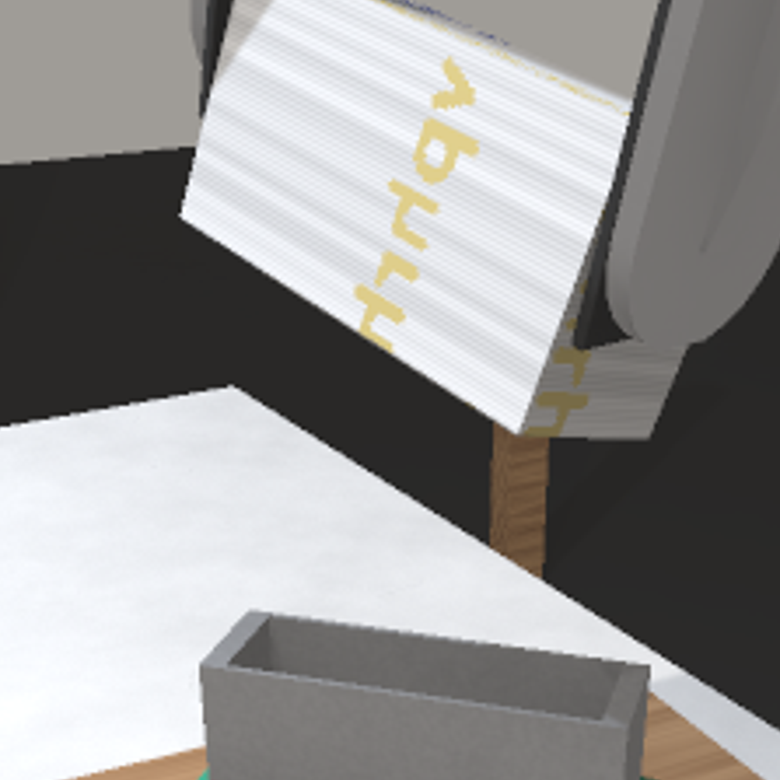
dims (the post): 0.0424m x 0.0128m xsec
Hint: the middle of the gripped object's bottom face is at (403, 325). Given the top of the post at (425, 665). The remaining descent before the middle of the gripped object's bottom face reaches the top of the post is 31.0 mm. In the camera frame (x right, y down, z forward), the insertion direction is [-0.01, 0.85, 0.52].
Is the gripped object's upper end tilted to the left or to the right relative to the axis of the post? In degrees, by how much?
19° right
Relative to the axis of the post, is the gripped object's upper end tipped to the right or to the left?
Right
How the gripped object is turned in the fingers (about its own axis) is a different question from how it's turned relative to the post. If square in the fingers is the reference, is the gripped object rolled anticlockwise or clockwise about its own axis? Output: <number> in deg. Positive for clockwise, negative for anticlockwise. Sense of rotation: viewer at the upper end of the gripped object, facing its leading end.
2
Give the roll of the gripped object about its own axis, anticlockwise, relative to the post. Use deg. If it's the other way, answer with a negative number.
-30
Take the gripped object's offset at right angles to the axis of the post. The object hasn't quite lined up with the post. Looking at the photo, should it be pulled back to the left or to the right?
It should be pulled back to the right.
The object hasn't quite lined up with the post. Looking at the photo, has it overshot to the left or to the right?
It has overshot to the left.
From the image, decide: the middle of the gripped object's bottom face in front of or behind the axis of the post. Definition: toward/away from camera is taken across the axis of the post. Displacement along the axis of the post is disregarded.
Behind
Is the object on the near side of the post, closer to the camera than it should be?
No
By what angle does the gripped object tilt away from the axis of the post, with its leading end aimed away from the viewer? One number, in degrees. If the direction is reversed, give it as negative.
-2
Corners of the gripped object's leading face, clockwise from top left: (179, 219), (317, 240), (647, 441), (516, 437)
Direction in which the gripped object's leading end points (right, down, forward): [-0.32, 0.83, 0.46]
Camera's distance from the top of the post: 14.6 cm
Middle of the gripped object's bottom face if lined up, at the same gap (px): (425, 350)
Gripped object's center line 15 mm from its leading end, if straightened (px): (402, 151)
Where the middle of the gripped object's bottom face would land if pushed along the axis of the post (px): (405, 629)
